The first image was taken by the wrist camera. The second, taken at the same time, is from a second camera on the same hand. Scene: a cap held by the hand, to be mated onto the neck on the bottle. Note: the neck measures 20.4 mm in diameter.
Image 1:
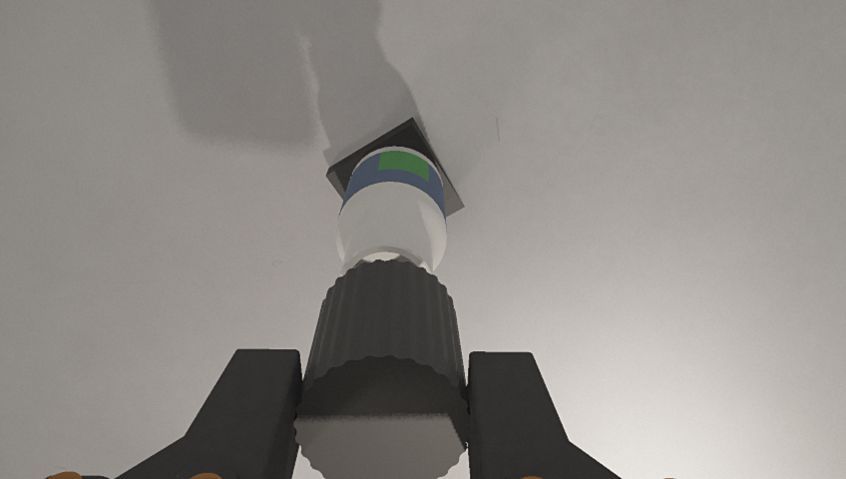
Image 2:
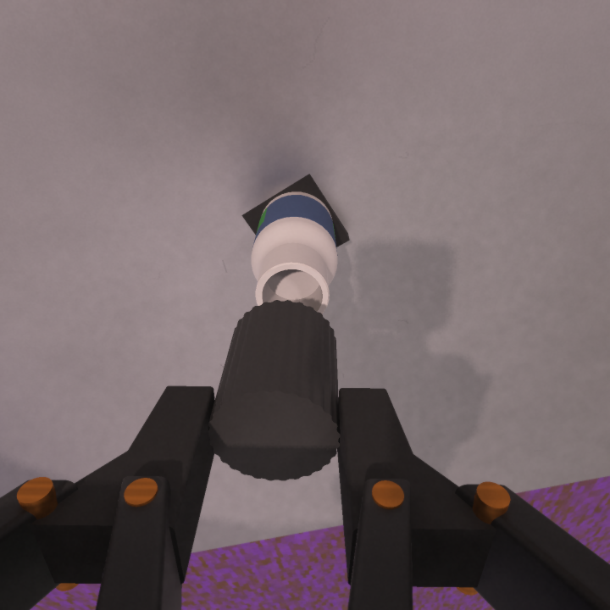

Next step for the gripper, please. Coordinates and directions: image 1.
Swing the cap's tail end 3° away from the viewer, pivoting on its leading end. Shift the cap 1.1 mm to the left and 3.5 mm away from the viewer. Then guide it straight on.
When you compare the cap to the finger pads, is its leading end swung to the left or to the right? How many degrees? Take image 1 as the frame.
2° left
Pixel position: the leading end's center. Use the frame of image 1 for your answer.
(388, 319)
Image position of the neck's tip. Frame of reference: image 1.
(386, 286)
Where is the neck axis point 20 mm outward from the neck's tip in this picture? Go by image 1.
(380, 342)
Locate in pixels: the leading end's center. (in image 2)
(284, 343)
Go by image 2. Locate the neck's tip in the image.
(292, 296)
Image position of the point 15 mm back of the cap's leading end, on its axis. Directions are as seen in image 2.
(279, 385)
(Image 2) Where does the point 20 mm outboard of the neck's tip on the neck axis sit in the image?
(289, 337)
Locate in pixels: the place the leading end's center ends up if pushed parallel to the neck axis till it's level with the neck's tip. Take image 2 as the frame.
(287, 307)
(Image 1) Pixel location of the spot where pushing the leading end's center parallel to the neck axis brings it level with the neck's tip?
(392, 272)
